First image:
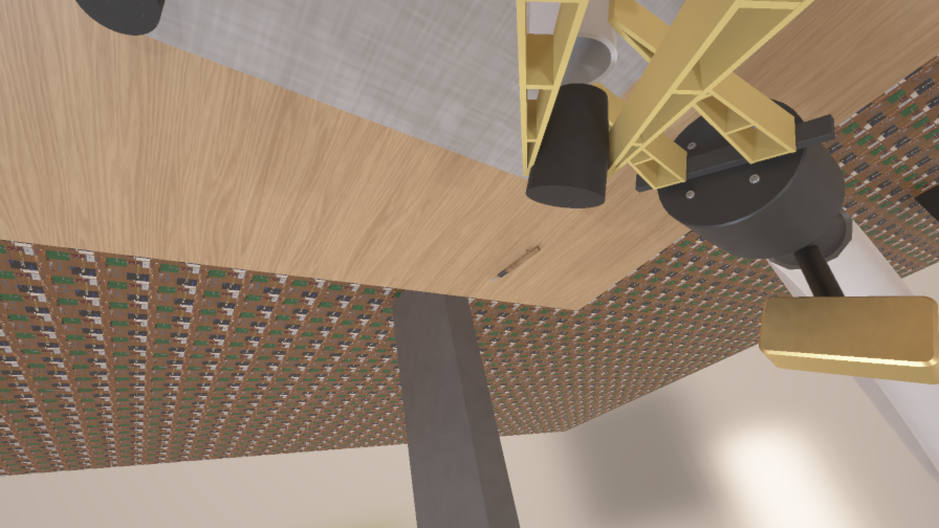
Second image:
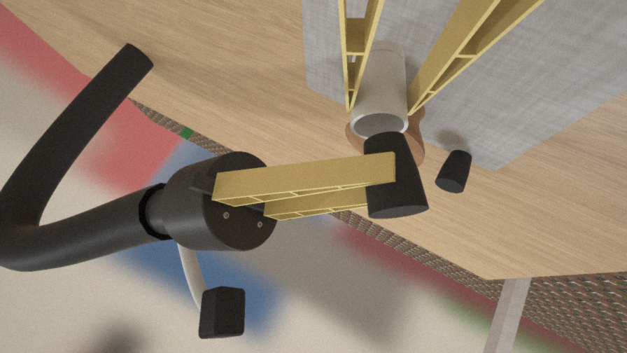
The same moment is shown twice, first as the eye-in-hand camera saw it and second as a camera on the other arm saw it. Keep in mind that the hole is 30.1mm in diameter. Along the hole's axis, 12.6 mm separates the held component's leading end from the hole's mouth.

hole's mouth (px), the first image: [572, 64]
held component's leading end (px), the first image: [578, 98]
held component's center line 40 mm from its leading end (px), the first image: [565, 192]
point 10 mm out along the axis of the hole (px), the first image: [572, 85]
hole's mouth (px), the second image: [378, 126]
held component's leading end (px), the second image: [383, 141]
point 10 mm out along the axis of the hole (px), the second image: [378, 141]
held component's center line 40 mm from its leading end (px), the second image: [397, 208]
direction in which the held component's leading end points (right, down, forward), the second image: [-0.09, -0.93, 0.34]
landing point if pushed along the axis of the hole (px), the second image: [383, 122]
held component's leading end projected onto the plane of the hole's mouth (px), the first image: [577, 71]
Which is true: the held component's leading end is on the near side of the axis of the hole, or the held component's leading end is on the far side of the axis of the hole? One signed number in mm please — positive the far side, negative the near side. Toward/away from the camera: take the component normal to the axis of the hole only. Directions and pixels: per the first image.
5.4
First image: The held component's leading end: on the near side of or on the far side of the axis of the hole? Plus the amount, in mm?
far side, 5.4 mm
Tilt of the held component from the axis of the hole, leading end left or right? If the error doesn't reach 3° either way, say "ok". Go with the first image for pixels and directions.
right
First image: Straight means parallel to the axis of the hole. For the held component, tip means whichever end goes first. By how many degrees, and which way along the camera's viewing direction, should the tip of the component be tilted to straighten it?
5° away from the camera
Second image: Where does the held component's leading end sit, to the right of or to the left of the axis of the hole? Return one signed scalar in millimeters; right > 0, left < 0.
3.0
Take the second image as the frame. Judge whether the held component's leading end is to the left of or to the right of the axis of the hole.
right
